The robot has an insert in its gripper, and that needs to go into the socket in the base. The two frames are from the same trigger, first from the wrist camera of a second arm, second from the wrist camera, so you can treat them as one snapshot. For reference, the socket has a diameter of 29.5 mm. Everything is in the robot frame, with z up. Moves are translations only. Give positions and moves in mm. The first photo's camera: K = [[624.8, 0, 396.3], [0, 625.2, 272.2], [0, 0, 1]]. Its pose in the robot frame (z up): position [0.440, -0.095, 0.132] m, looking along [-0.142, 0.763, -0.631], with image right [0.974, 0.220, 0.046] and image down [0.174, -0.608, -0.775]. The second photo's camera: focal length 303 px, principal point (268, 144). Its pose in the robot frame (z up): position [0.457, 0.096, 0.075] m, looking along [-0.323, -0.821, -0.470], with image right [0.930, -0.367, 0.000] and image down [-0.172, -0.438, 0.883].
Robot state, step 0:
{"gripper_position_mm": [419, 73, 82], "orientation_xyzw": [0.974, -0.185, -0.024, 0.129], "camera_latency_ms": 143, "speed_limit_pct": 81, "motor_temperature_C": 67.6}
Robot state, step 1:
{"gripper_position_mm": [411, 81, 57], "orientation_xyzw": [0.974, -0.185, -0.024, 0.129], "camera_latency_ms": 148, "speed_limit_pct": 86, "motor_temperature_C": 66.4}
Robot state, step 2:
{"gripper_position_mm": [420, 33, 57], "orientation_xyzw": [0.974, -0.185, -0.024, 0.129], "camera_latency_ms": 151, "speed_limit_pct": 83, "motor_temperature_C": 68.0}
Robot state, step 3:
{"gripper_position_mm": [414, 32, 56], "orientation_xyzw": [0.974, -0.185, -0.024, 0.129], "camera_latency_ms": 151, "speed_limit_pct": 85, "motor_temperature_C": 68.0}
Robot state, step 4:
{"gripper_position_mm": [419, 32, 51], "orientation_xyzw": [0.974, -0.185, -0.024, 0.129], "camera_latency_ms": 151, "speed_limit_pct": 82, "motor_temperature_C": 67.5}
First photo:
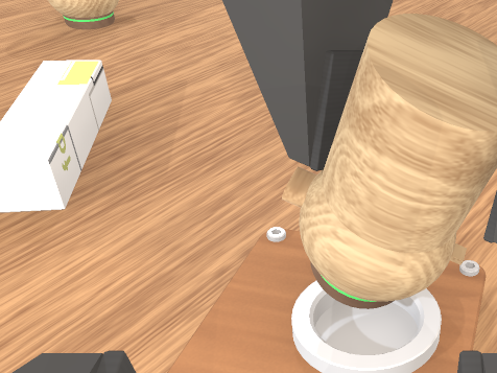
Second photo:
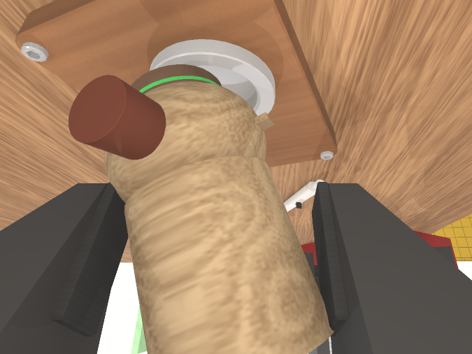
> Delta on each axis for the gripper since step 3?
[5, 0, -5]

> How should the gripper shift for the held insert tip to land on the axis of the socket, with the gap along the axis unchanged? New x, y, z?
[425, 21, 51]

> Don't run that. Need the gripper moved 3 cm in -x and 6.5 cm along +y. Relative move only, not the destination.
[-30, 65, 0]
